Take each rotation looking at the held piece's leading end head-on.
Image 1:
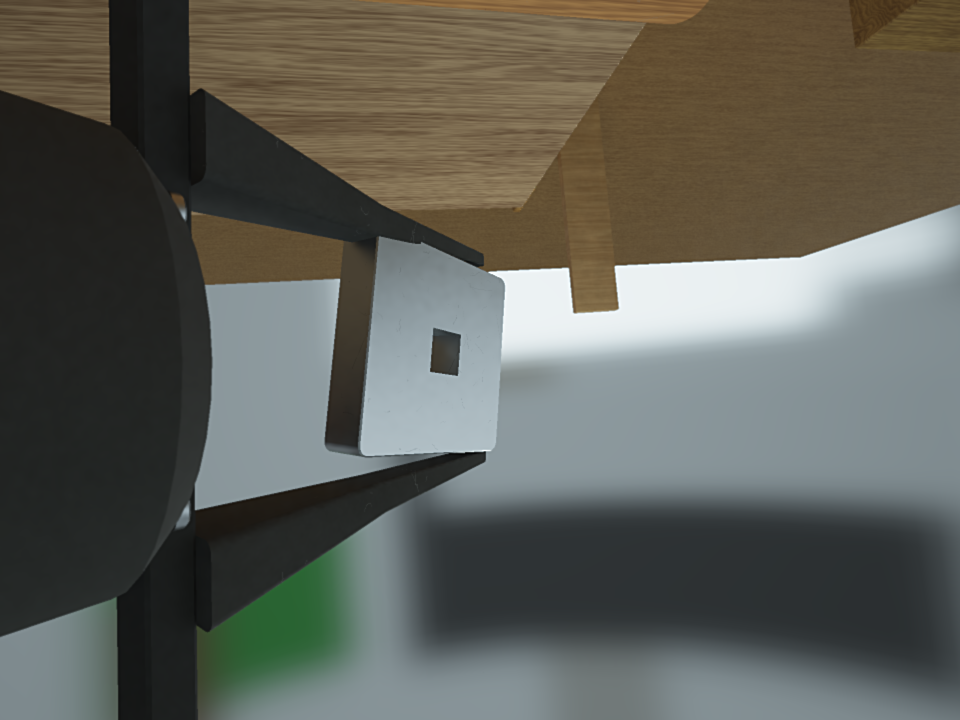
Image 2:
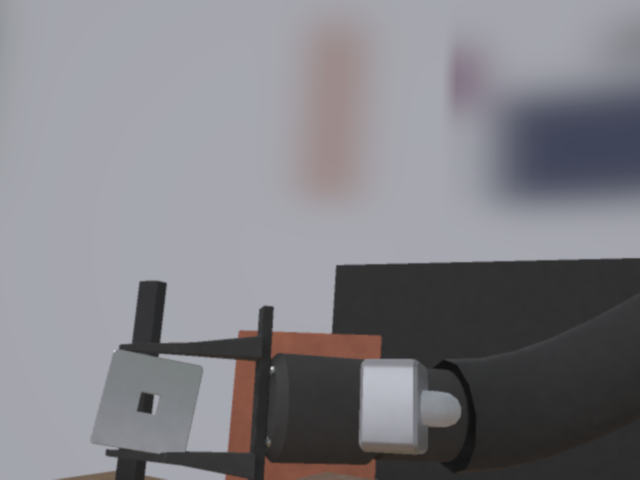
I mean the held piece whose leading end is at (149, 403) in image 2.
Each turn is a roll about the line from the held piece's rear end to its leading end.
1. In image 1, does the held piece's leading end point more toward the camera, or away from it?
Toward

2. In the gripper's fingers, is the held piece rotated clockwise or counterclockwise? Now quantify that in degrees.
Clockwise, 7.4°

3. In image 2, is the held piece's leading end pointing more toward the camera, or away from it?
Toward
